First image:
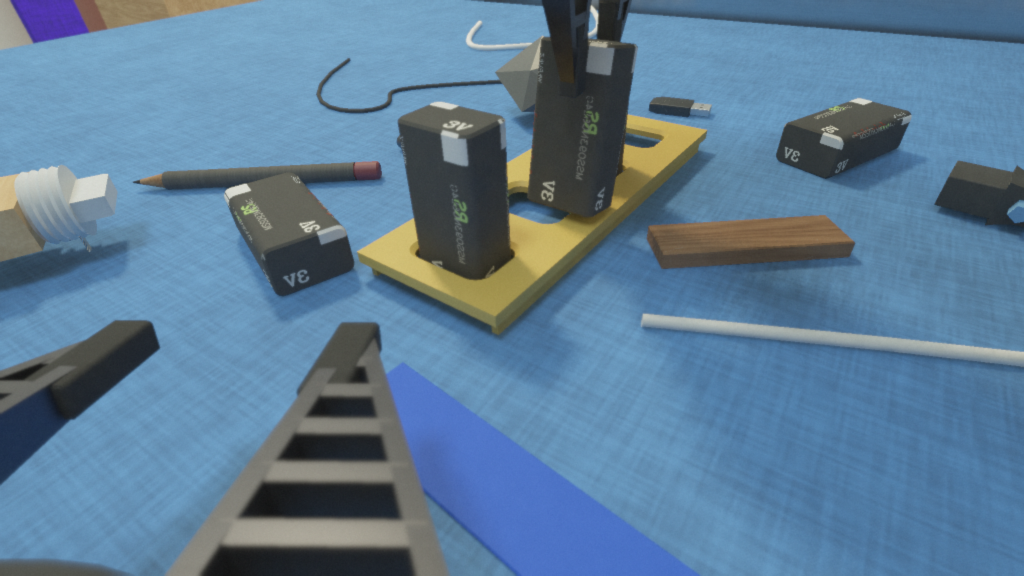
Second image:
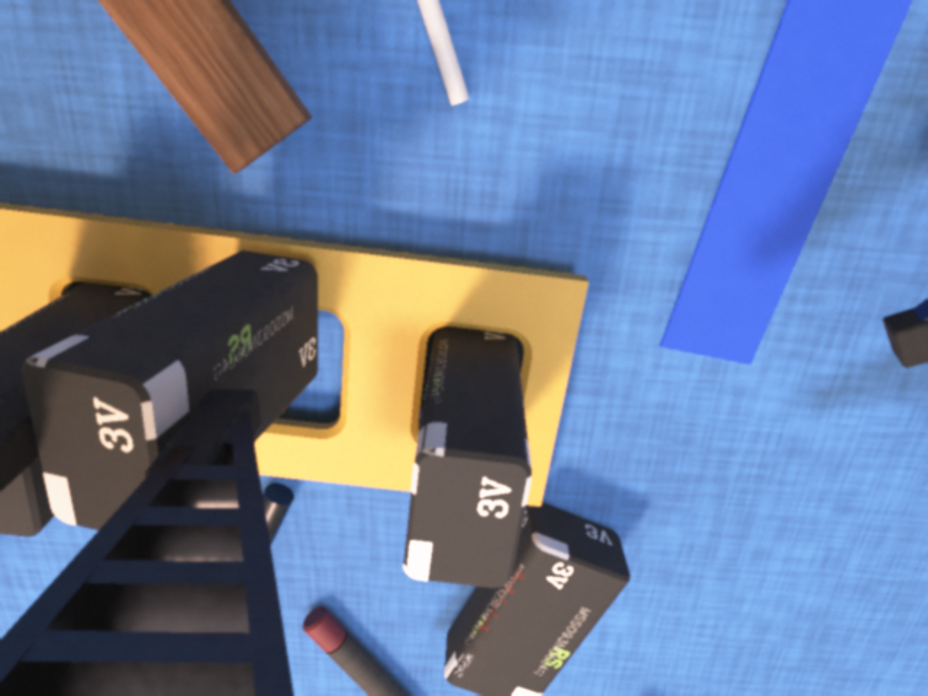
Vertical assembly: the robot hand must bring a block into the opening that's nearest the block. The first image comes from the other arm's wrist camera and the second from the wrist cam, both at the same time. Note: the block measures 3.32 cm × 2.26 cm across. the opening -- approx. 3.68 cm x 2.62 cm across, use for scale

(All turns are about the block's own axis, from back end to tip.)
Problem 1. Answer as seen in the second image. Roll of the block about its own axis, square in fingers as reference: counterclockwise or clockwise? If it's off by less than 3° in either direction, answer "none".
clockwise

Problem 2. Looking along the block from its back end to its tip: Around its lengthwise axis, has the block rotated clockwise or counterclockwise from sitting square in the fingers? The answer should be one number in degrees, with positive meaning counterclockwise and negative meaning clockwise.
-6

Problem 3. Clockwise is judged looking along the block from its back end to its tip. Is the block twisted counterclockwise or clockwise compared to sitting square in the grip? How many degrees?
6° clockwise
